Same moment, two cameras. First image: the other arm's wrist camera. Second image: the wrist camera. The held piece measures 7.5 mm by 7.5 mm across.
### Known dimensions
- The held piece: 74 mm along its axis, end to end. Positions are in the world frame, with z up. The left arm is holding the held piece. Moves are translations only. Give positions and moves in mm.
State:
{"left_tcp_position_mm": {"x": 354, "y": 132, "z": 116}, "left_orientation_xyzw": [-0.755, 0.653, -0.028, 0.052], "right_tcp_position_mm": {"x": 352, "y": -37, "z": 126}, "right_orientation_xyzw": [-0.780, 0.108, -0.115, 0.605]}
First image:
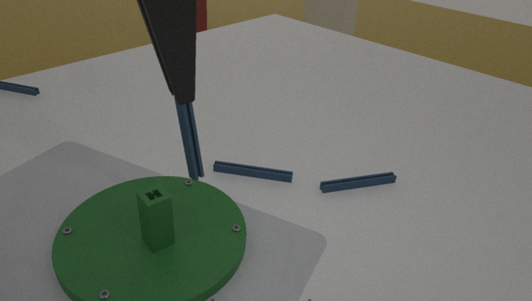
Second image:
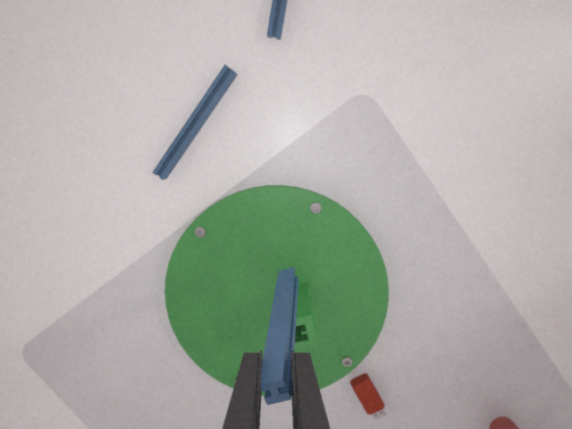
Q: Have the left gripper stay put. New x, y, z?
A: {"x": 354, "y": 132, "z": 116}

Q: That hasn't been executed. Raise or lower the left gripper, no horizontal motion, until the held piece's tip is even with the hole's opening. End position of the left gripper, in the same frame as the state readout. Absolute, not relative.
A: {"x": 354, "y": 132, "z": 114}

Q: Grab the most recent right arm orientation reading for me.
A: [-0.780, 0.108, -0.115, 0.605]
